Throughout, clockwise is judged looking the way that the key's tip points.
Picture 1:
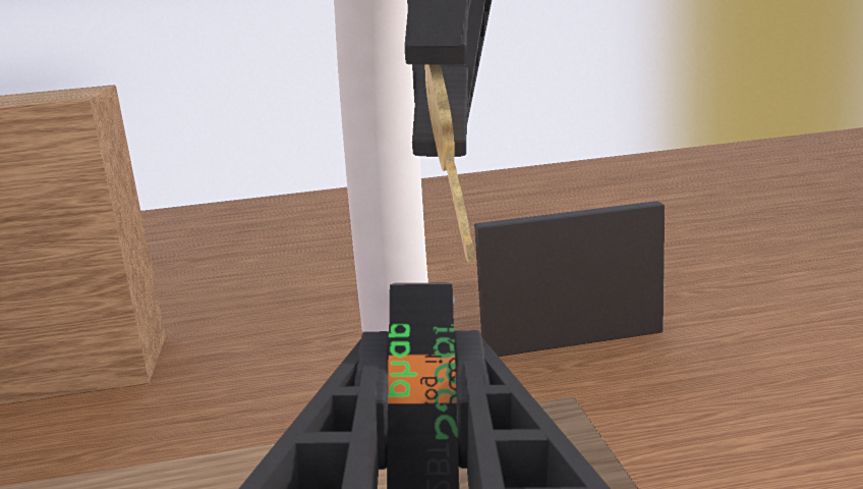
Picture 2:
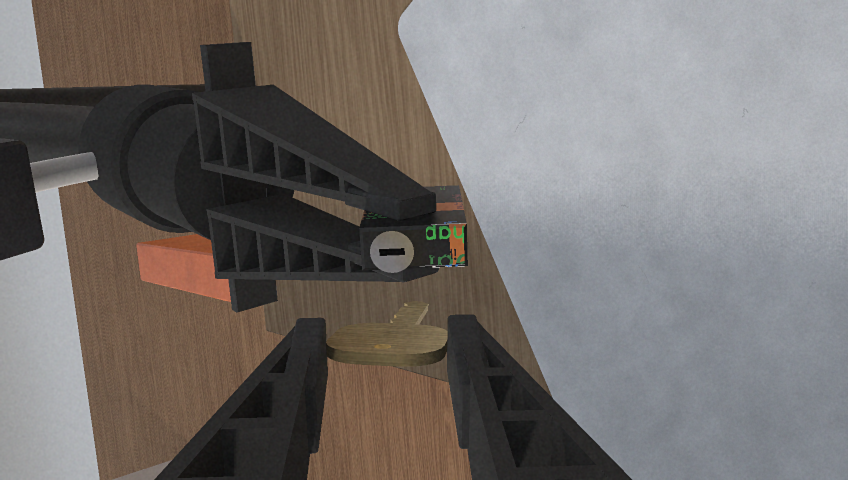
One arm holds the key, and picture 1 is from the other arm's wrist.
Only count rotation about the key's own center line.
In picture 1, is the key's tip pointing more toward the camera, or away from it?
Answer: toward
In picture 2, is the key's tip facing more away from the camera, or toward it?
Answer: away
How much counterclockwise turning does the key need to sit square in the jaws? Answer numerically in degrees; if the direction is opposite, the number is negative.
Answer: +1
